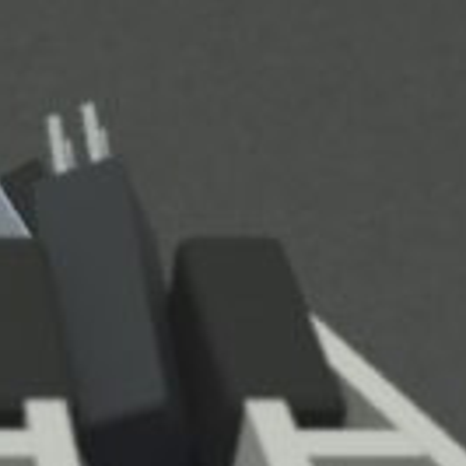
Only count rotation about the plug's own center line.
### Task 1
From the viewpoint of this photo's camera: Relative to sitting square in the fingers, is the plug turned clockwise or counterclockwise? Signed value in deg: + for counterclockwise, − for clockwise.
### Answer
25

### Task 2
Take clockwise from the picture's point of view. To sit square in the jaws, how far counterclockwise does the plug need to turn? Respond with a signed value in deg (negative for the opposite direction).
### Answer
-25

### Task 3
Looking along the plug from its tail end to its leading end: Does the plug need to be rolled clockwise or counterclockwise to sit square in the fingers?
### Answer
clockwise

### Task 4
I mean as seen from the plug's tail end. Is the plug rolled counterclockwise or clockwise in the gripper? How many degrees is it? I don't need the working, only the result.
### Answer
25° counterclockwise

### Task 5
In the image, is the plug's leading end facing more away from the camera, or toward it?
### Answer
away
